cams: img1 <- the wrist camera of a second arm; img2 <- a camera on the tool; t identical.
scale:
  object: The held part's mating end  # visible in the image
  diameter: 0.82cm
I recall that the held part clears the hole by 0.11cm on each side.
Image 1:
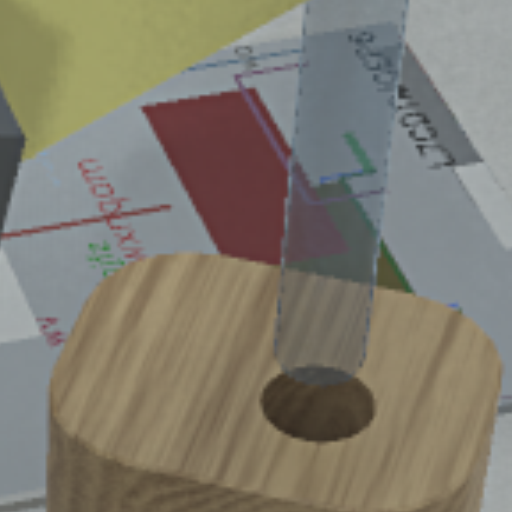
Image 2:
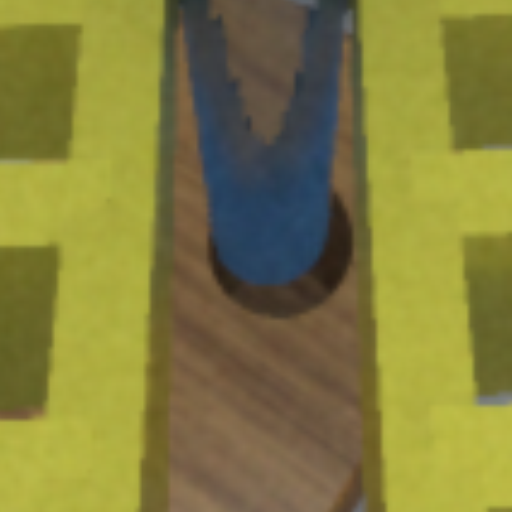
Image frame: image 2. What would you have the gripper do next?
It's lined up and straight, so guide it straight in.
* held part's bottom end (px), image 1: (319, 358)
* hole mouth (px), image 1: (318, 403)
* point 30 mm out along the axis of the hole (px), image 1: (346, 129)
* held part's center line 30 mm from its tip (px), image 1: (348, 75)
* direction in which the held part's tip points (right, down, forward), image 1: [-0.02, 0.65, 0.76]
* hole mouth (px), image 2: (280, 240)
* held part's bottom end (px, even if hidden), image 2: (269, 226)
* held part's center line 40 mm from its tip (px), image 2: (265, 54)
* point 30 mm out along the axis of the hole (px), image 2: (279, 128)
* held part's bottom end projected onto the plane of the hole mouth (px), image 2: (269, 241)
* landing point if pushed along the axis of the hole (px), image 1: (314, 398)
